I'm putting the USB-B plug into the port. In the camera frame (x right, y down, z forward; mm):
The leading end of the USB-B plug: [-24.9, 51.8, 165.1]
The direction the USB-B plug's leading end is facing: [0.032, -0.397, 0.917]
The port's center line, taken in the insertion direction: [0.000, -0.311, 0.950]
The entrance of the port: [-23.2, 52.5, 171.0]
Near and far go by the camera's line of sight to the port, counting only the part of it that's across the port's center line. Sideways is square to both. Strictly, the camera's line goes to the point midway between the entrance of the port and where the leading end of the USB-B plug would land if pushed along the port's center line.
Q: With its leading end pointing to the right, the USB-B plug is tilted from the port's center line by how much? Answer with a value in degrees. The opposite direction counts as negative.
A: 1
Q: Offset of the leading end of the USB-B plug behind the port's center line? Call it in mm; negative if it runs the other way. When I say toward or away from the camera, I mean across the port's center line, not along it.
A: -2
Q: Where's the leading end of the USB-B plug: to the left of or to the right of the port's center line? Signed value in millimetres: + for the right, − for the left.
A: -2
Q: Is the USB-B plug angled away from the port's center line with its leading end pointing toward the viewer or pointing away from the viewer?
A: toward
